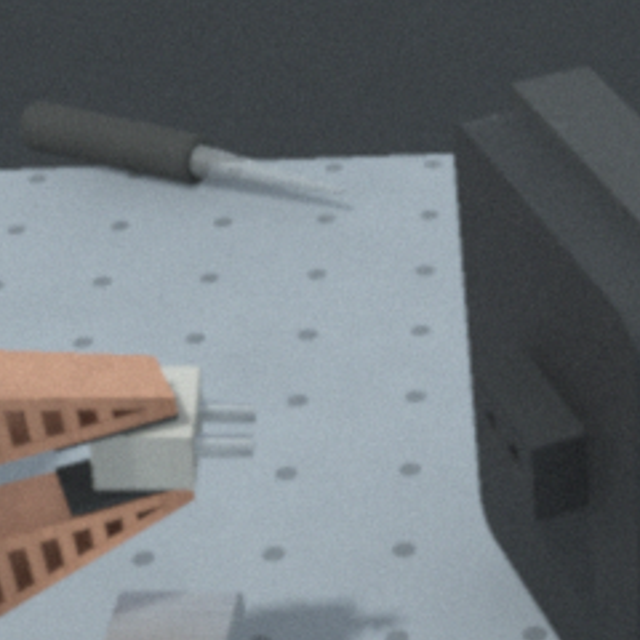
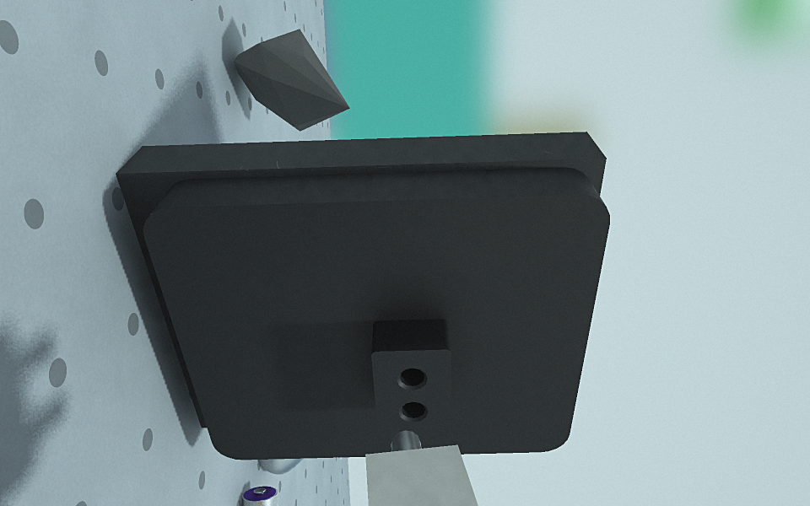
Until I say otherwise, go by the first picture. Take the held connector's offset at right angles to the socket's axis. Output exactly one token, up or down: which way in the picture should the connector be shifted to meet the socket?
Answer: down
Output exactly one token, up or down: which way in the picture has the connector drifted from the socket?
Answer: up
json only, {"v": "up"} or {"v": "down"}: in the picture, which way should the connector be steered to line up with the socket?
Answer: {"v": "down"}
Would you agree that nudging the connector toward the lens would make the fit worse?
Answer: No
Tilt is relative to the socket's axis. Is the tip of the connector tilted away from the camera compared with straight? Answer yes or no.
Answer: no
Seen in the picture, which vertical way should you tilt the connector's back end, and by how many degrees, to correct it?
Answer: Down, 16°
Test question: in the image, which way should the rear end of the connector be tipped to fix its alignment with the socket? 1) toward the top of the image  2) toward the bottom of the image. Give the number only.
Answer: 2
